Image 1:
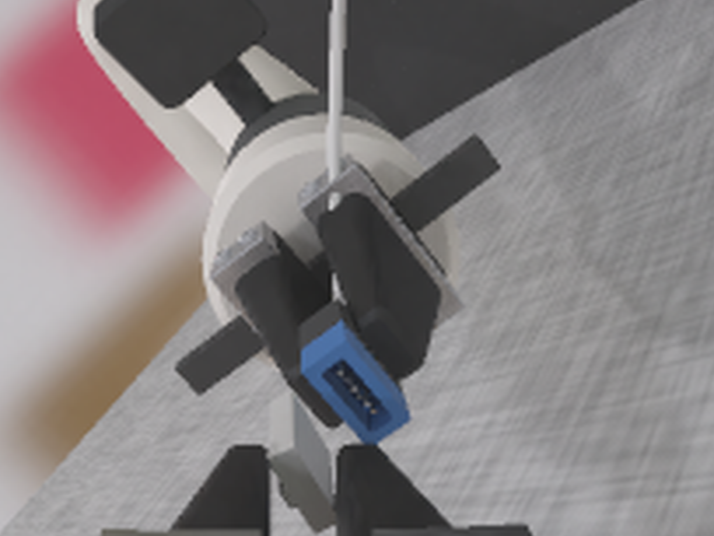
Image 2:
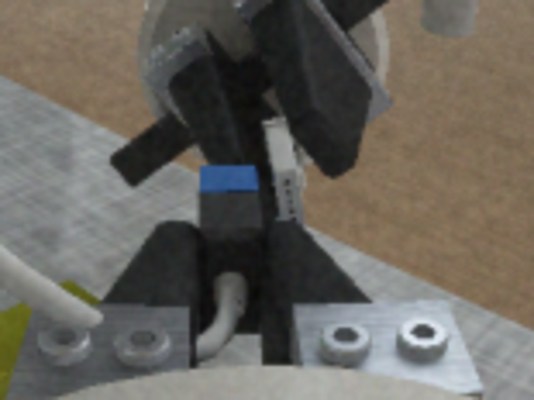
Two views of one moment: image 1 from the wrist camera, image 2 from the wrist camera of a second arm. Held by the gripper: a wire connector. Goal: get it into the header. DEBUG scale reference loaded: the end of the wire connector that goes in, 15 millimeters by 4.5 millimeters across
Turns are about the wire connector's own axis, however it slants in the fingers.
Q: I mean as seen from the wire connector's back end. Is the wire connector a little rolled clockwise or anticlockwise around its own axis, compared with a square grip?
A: anticlockwise
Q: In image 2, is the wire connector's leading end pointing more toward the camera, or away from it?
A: toward
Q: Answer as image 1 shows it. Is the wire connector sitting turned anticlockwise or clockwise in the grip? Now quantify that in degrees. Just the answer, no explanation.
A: 28° anticlockwise
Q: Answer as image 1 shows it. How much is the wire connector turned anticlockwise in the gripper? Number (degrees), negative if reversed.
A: +28
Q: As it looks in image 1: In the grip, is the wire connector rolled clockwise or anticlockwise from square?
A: anticlockwise
